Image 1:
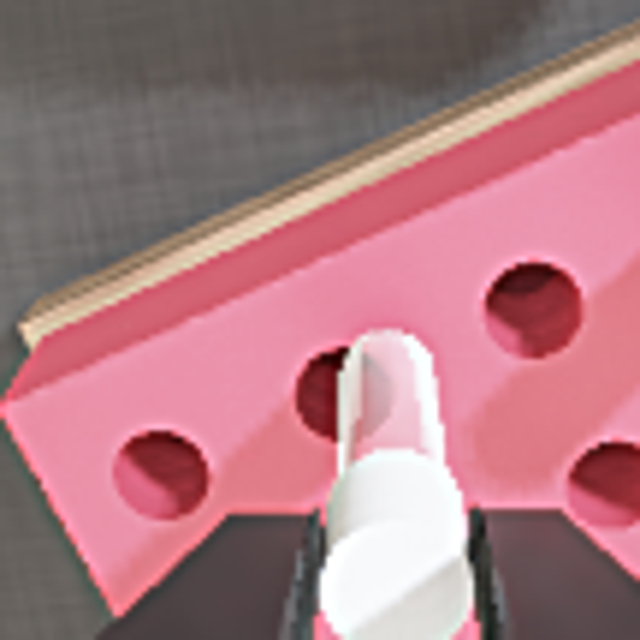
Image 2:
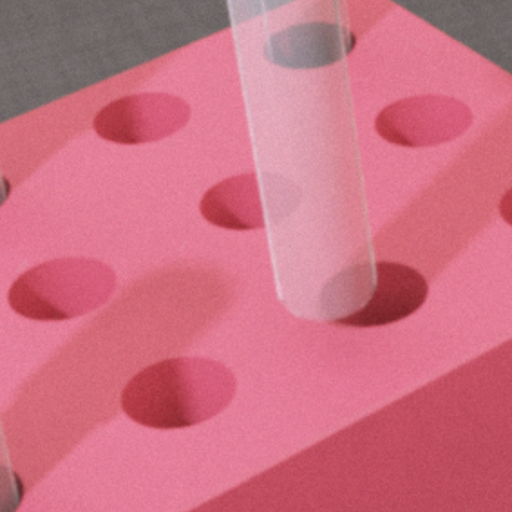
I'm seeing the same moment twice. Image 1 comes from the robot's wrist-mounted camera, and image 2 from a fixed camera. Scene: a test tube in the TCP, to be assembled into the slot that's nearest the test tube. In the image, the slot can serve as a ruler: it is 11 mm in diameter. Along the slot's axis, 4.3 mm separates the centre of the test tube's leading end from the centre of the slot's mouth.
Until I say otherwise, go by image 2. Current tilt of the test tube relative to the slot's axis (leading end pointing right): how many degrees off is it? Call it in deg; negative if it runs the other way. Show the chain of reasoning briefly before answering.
Leading end at (328, 292)
30 mm back along its center line: (287, 31)
If it were straight, that would be at (291, 26)
The difference has a component of 4.4 px left
At about 11.17 px/mm, that's 4.4 / 11.17 = 0.4 mm
Its rear end leans asin(0.4 / 30) = 1° that way, so its leading end points right
Final answer: 1

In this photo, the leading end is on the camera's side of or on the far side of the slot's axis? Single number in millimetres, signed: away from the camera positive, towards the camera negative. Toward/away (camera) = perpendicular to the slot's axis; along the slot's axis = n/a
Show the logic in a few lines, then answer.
Image 2: leading end at (328, 292), slot at (373, 293)
Image 1: leading end at (387, 371), slot at (343, 395)
Let g be the gap along the axis, d the offset away from image 2's camera, and s the offset to the right in image 2
s ≈ -4.4 mm
In image 2 it looks 0.7 mm out along the axis: 0.81 g + 0.59 d + 0.01 s = 0.7
In image 1 it looks -2.9 mm out along the axis: 0.35 g + 0.94 d - 0.01 s = -2.9
Solving: g = 4.4 mm, d = -4.8 mm
Final answer: -4.8

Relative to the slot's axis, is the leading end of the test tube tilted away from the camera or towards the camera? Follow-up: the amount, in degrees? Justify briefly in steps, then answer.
Leading end at (328, 292)
30 mm back along its center line: (287, 31)
If it were straight, that would be at (291, 26)
The difference has a component of 4.5 px towards the camera
At about 5.5 px/mm, that's 4.5 / 5.5 = 0.8 mm
Its rear end leans asin(0.8 / 30) = 2° that way, so its leading end points away from the camera
Final answer: Away, 2°
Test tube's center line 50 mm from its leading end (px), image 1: (396, 571)
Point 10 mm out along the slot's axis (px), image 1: (341, 429)
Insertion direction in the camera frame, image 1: [0.00, -0.24, 0.97]
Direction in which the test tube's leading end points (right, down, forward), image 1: [-0.02, -0.21, 0.98]
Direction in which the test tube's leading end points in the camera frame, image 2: [0.06, 0.82, 0.57]
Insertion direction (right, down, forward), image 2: [0.05, 0.84, 0.55]
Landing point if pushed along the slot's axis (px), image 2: (333, 328)
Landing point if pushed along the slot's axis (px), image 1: (387, 358)

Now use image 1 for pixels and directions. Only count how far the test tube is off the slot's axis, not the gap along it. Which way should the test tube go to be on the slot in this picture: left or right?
left

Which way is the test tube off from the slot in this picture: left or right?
right

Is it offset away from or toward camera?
Toward

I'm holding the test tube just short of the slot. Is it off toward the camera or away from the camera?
It's off toward the camera.
